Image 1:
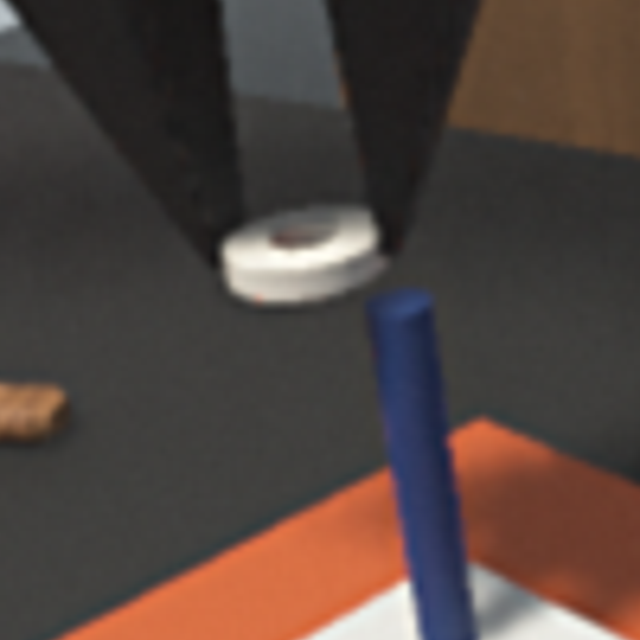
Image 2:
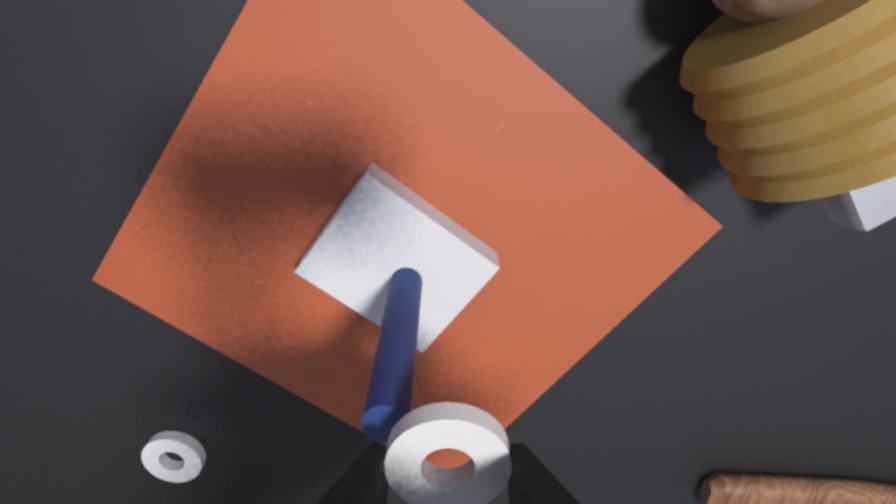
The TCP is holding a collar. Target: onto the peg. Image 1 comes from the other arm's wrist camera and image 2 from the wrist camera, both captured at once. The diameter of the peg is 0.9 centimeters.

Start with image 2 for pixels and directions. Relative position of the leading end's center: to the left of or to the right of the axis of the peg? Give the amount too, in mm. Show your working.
Leading end at [448, 448], peg at [385, 424]
Gap along the axis ≈ 5.0 mm
Pushed straight on, it lands at [448, 428]
Its miss has a component of 62.8 px right
Scale that way ≈ 5.41 px/mm
Offset = 62.8 / 5.41 = 11.6 mm
Answer: right, 11.6 mm

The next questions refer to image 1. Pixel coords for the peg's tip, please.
[398, 302]

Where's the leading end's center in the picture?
[309, 268]

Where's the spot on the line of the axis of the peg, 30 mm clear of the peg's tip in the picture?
[365, 84]

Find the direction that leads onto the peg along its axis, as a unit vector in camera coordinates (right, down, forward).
[0.14, 0.90, 0.42]

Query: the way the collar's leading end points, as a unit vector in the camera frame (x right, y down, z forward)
[0.14, 0.90, 0.42]

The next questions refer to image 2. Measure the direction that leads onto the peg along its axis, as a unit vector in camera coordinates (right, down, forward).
[0.00, -0.42, 0.91]

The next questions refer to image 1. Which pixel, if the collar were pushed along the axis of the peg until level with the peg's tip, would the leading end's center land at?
[315, 302]

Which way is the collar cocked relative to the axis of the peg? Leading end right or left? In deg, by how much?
0 deg
